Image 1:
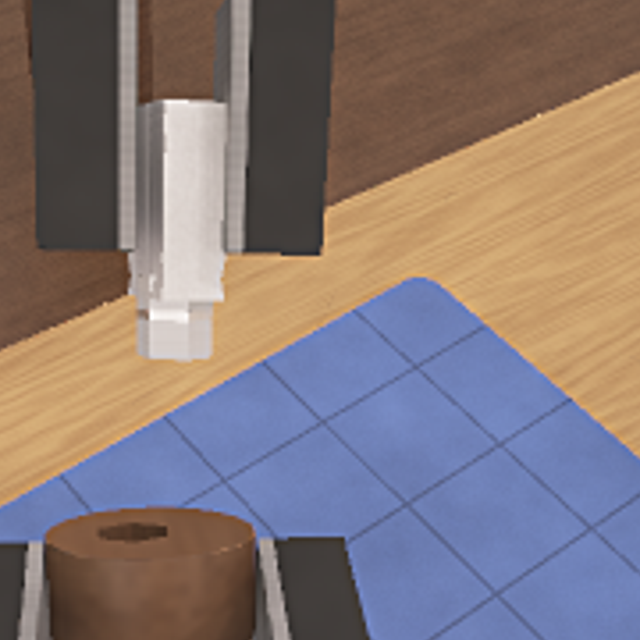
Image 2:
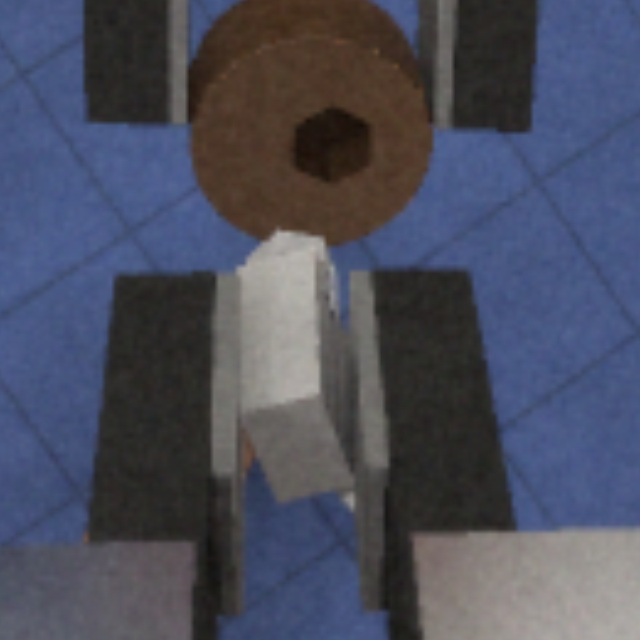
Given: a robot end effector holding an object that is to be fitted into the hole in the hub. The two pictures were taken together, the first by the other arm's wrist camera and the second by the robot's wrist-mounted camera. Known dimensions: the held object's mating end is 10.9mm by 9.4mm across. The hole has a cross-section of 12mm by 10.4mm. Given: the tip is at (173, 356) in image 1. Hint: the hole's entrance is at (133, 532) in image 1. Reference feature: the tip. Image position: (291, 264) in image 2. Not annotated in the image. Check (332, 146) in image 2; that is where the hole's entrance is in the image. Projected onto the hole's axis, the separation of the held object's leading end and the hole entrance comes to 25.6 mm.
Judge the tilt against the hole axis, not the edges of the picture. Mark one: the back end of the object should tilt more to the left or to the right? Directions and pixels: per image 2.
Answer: right
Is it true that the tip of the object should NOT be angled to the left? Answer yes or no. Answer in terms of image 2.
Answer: no
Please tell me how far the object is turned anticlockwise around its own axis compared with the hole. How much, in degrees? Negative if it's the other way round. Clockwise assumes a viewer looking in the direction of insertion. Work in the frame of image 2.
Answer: 17
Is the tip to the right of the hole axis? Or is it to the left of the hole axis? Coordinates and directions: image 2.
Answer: left
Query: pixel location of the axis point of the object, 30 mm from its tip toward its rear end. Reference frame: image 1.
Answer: (177, 130)
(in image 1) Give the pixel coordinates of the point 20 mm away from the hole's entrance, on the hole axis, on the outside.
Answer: (127, 397)
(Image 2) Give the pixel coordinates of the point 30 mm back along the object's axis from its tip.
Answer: (297, 430)
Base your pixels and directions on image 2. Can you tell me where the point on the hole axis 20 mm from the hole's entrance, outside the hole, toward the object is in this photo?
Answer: (345, 231)
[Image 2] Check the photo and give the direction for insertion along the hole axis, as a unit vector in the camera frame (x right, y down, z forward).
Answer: [-0.11, -0.63, 0.77]
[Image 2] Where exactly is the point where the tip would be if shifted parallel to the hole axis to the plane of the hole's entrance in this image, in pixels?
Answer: (279, 152)
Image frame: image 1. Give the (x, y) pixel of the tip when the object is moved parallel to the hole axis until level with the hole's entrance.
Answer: (178, 529)
